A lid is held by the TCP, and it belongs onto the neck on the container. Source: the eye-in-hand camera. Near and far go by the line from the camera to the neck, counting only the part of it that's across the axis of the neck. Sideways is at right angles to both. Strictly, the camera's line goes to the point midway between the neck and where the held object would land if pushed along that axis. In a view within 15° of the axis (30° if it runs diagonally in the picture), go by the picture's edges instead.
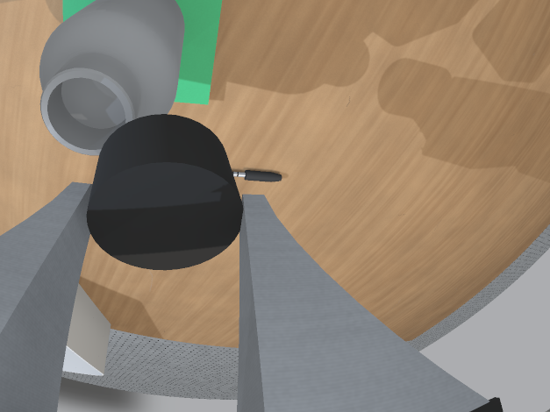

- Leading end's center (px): x=163, y=171
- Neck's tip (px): x=85, y=116
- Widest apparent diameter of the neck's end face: 96 px
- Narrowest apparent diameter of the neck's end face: 79 px
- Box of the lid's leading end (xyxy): [98, 113, 227, 216]
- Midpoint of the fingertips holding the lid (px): x=165, y=200
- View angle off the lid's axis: 38°
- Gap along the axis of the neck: 11.6 mm
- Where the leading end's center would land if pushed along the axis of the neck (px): x=166, y=145
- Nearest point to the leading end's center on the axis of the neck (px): x=72, y=139
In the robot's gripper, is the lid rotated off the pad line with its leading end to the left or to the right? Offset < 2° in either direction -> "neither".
Left
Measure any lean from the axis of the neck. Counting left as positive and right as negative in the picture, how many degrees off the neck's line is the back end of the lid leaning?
-5°
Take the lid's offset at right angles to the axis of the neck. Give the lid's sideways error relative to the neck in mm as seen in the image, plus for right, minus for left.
+24.6 mm
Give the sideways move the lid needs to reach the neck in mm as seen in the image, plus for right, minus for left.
-24.6 mm
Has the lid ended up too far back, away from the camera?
Yes
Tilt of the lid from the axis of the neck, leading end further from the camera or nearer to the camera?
Further
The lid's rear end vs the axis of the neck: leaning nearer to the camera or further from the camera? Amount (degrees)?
Nearer, 4°
